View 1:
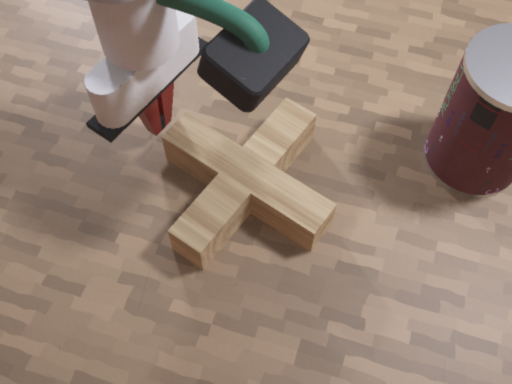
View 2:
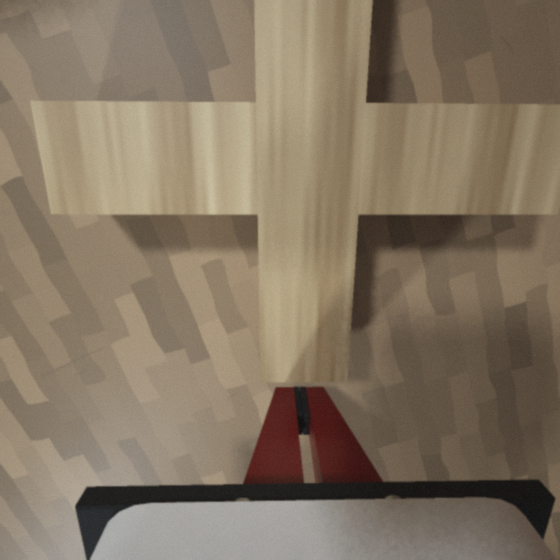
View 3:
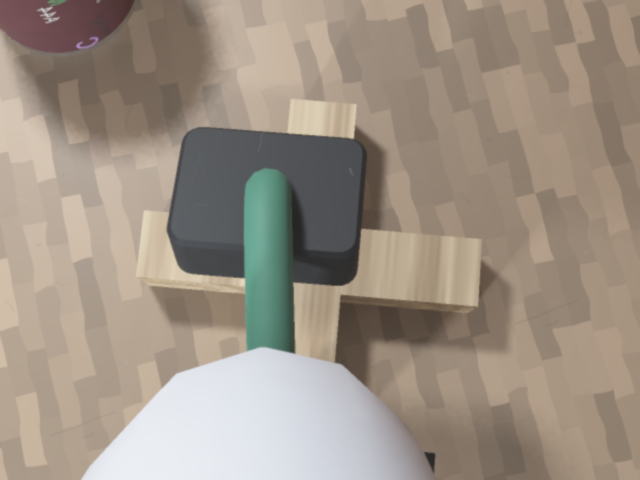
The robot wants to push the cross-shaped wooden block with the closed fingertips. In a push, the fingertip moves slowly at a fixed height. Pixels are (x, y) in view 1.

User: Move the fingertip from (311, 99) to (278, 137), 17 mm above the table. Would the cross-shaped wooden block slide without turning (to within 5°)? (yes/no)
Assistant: yes
